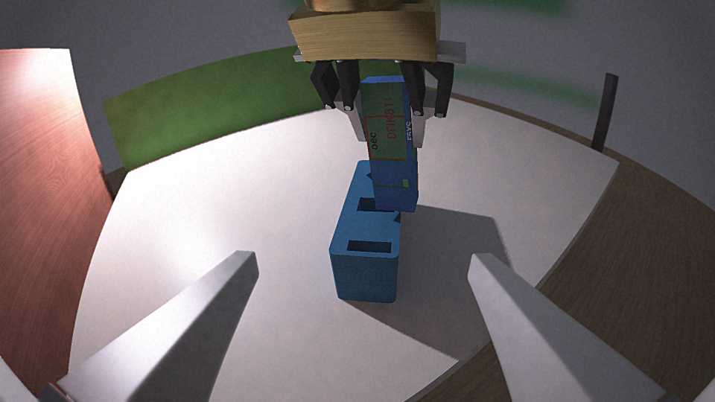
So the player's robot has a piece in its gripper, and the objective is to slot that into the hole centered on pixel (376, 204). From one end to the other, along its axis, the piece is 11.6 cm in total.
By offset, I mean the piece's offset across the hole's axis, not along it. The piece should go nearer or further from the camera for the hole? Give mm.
Further, 12 mm.
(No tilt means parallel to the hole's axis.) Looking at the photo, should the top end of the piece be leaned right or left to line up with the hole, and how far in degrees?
Right, 4.5°
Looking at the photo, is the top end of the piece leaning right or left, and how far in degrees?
Left, 4.5°
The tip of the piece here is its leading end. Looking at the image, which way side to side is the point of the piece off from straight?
Right
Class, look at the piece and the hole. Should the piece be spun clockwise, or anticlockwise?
anticlockwise
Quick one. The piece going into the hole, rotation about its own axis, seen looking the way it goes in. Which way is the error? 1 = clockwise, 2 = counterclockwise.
1
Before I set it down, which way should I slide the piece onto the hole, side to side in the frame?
Left
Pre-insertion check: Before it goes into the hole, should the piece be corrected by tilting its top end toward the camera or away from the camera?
Its top end should be tilted 3.1° away from the camera.
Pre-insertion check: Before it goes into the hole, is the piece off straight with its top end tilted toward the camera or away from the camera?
Its top end is tilted 3.1° toward the camera.
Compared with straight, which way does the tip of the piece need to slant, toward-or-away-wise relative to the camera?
Toward the camera
